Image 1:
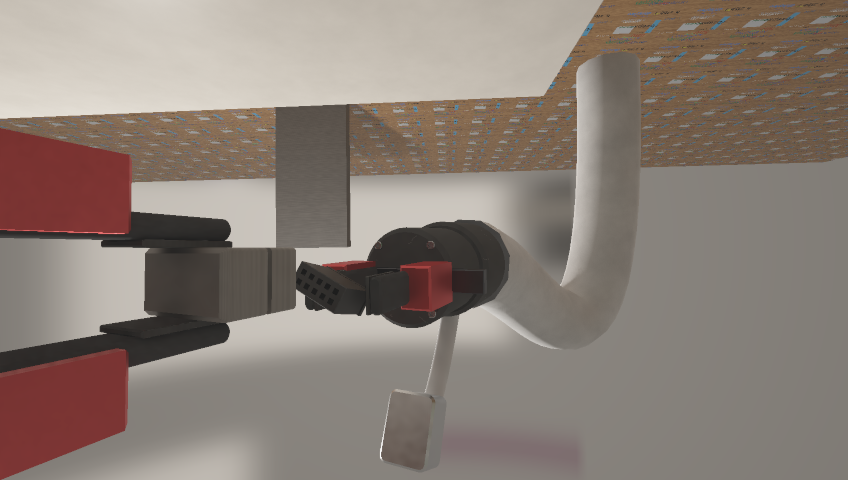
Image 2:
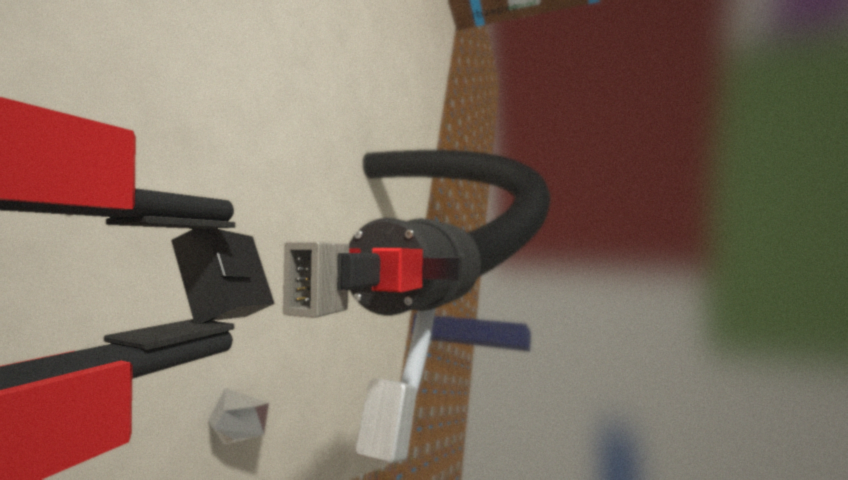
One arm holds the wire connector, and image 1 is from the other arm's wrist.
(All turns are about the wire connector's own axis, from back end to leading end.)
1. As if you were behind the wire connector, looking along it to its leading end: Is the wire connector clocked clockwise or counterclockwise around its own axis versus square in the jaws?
counterclockwise
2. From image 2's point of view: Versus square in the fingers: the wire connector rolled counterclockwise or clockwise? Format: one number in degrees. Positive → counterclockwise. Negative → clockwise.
24.3
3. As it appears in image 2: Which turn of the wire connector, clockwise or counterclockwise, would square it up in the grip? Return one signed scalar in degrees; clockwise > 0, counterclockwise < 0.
24.3
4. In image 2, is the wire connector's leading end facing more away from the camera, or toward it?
away
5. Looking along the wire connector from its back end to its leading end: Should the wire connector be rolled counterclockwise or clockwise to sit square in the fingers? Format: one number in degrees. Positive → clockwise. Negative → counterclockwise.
24.3
